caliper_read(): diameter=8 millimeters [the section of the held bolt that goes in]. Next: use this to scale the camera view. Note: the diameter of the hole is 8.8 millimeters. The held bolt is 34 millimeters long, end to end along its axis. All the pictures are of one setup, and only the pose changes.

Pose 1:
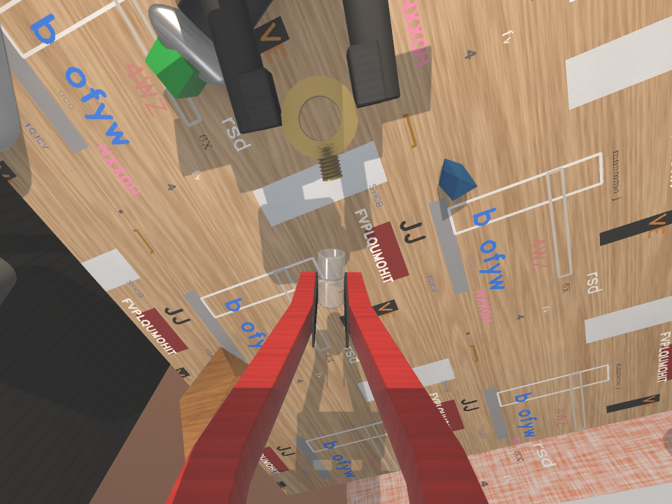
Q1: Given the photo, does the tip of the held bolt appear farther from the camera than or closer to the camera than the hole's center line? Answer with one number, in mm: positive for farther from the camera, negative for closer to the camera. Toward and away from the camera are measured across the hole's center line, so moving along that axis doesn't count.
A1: -4.5

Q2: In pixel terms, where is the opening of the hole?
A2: (331, 253)

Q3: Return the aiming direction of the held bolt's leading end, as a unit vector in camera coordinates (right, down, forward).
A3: [0.21, 0.92, 0.35]

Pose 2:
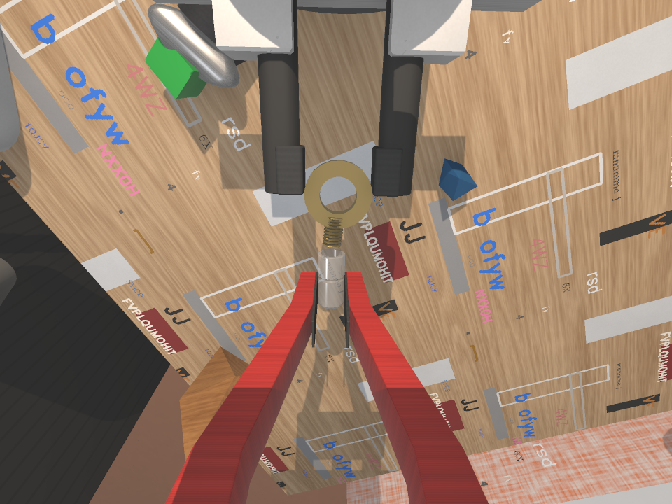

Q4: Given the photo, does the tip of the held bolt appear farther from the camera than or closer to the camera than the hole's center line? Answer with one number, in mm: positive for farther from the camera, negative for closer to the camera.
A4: 0.2

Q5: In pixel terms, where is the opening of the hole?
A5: (331, 253)

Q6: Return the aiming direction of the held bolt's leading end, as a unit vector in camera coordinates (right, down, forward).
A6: [-0.13, 0.94, 0.33]

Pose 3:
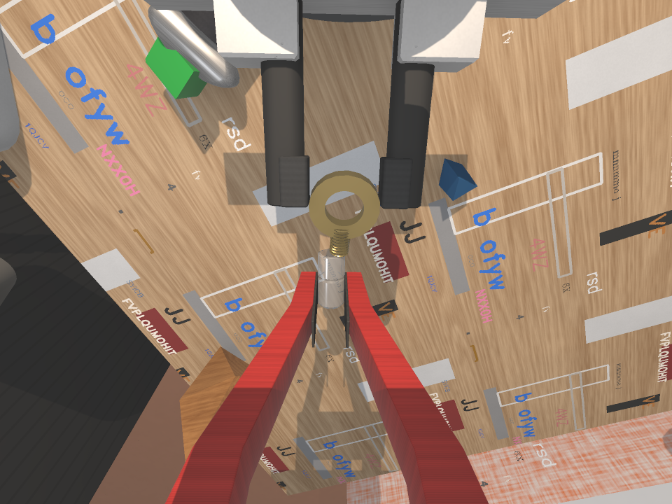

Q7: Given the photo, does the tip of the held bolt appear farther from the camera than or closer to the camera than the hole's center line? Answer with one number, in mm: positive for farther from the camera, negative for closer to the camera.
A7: -1.6

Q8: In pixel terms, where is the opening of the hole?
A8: (331, 253)

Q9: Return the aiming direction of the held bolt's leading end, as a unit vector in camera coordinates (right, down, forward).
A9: [-0.09, 0.81, 0.57]

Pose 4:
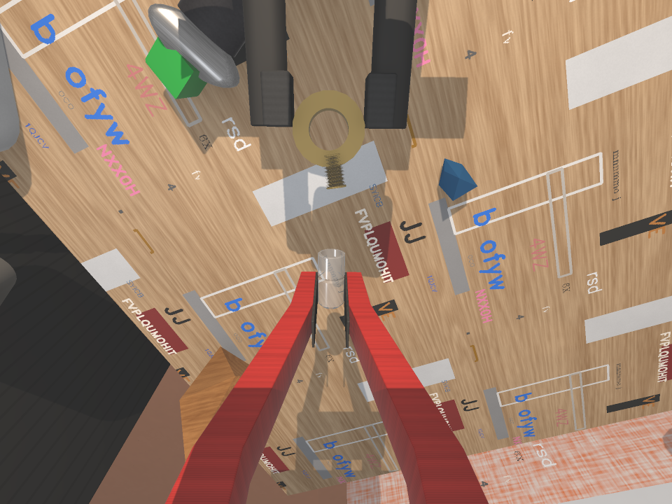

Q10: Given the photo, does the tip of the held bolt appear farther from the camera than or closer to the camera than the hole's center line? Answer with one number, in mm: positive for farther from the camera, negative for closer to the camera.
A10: -1.7

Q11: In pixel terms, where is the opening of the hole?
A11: (331, 253)

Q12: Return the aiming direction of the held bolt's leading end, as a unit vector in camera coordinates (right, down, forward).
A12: [0.13, 0.96, 0.23]
